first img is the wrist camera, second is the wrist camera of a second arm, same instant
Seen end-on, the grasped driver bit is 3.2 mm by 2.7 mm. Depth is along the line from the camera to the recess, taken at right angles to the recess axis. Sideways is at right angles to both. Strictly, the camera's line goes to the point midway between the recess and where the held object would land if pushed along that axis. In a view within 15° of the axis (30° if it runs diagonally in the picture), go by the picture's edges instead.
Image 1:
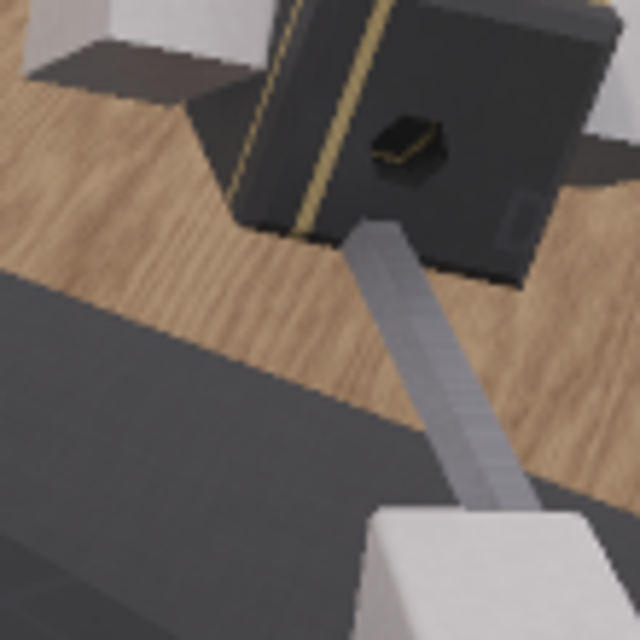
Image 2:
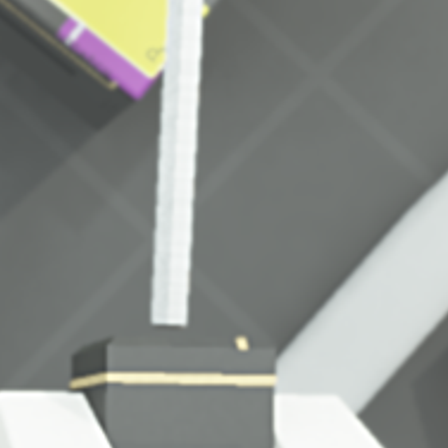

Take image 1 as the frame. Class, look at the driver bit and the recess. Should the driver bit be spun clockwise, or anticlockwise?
clockwise
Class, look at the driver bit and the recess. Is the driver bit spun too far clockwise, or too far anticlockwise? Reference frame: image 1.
anticlockwise
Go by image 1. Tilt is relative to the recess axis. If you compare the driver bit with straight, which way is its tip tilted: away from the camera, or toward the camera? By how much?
Away from the camera, 1.8 degrees
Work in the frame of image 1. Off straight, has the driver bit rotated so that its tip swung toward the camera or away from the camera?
Away from the camera
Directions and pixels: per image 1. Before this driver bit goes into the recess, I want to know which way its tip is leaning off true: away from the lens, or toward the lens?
Away from the lens
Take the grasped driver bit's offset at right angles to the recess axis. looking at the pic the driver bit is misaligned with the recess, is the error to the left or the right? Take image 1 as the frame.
to the left
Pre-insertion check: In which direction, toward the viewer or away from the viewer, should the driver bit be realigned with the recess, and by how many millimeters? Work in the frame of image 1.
Toward the viewer, 2.6 mm
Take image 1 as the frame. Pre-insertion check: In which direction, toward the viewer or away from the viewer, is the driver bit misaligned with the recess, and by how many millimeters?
Away from the viewer, 2.6 mm
